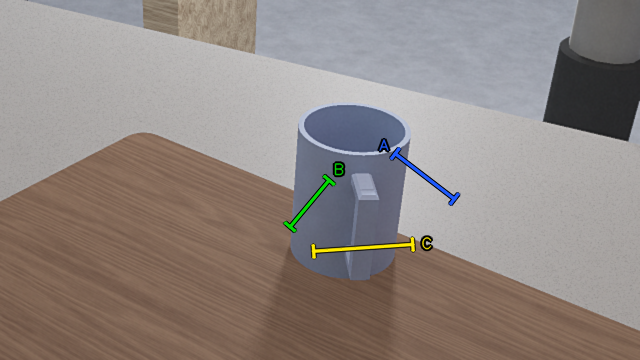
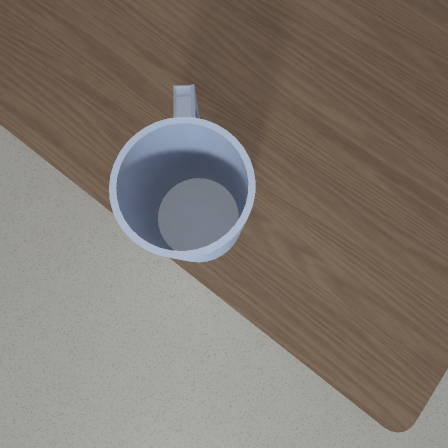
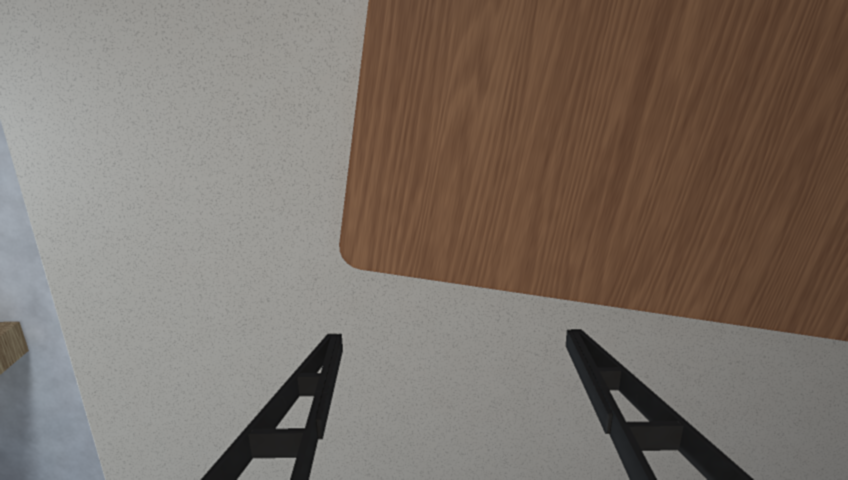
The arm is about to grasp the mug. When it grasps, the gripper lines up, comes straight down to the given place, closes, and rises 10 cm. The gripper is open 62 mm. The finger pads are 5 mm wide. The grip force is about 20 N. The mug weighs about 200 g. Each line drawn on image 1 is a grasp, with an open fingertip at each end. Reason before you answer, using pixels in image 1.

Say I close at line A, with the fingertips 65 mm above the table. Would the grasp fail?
Open fingertips: (395, 153) and (454, 198)
Way in: a finger hits the mug at (396, 119).
Answer: Yes.
